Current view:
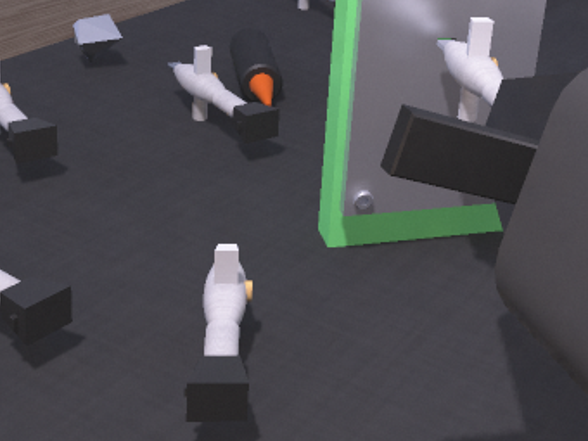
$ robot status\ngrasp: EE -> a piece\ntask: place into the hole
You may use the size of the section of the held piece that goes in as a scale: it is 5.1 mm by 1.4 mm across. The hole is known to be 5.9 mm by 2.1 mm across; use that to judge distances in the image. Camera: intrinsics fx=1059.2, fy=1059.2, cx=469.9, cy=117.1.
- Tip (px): (445,41)
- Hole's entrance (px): (446,41)
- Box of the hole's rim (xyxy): [436, 38, 456, 45]
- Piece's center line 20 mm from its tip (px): (471,68)
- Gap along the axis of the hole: 4.2 mm
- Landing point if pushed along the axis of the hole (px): (440,36)
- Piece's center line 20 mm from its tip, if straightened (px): (472,68)
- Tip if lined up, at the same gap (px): (452,46)

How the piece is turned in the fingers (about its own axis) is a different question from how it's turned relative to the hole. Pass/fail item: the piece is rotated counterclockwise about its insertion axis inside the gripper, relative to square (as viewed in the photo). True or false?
True

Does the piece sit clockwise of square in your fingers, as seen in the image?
No

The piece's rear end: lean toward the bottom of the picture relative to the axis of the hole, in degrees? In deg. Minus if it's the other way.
0

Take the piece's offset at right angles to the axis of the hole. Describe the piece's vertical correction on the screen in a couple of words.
Move it down

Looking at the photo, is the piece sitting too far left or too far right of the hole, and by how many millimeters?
Too far left, 2.1 mm
